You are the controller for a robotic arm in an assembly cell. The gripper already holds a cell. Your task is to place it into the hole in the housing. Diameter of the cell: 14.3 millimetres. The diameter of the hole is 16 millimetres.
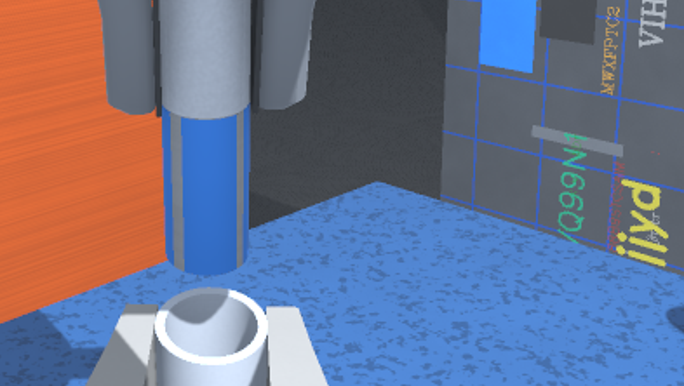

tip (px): (206, 253)
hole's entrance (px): (211, 324)
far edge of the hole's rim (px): (210, 293)
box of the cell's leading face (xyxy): [165, 230, 248, 277]
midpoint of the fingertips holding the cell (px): (205, 103)
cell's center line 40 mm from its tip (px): (204, 38)
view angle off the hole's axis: 48°
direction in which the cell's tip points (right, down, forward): [0.04, 0.91, 0.40]
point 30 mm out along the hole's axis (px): (210, 178)
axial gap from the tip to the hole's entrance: 10 mm
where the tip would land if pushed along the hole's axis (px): (207, 300)
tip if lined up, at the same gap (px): (210, 276)
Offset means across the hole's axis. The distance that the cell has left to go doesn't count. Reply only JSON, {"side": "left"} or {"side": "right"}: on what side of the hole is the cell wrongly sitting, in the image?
{"side": "left"}
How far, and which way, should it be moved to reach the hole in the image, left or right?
1 mm right
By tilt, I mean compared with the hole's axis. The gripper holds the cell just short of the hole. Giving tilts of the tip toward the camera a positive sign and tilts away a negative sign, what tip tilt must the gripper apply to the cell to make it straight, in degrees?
-4°
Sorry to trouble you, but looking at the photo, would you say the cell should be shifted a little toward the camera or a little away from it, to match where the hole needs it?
toward
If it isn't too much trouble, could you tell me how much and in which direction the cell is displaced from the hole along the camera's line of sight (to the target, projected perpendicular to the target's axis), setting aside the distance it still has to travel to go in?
6 mm away from the camera
